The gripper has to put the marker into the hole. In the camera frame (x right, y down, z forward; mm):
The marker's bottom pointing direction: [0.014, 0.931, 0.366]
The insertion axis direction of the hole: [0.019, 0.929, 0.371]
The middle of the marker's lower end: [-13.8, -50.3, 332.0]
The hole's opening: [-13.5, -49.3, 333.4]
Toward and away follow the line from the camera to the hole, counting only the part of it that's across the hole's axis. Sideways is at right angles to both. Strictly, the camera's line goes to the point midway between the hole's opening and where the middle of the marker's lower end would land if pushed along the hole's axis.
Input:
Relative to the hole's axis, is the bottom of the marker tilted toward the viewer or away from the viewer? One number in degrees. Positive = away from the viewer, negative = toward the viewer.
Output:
-0.3
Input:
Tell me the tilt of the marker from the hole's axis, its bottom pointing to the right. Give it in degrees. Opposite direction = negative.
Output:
-0.3
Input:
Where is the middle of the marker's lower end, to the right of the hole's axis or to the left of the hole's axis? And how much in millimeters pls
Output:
left, 0.3 mm
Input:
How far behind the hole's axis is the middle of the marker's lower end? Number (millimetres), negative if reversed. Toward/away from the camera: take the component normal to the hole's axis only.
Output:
-0.8
